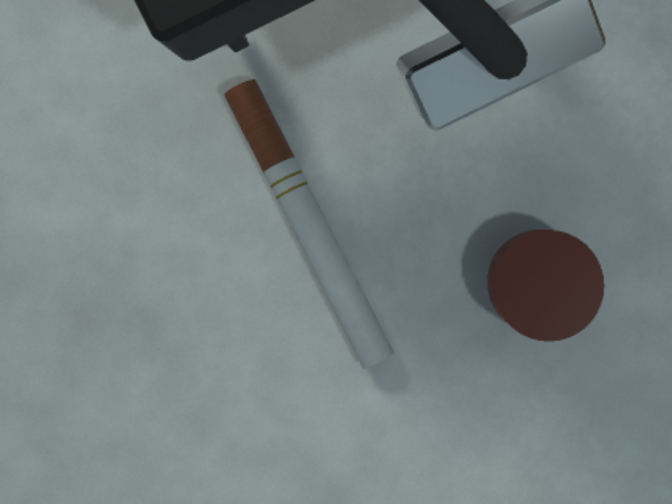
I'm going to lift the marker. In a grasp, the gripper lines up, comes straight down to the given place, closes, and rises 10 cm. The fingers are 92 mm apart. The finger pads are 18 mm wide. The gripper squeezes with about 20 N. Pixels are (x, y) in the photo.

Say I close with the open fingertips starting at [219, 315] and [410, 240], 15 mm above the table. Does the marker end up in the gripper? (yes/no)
no
